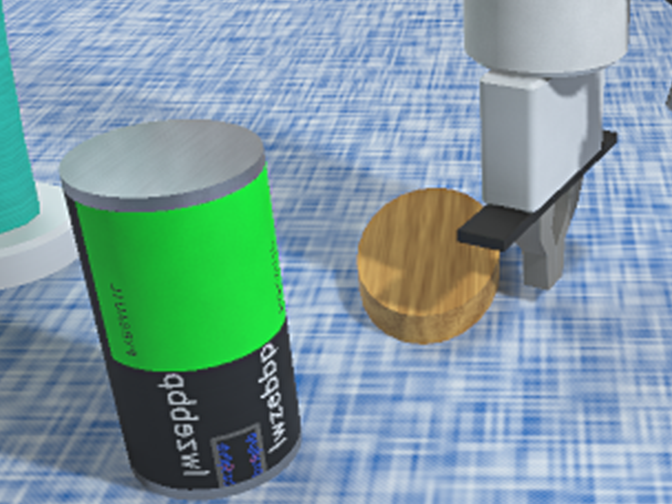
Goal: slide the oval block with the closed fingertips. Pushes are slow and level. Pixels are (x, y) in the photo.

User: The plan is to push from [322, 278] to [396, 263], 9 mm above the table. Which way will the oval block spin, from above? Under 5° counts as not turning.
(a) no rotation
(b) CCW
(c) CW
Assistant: a
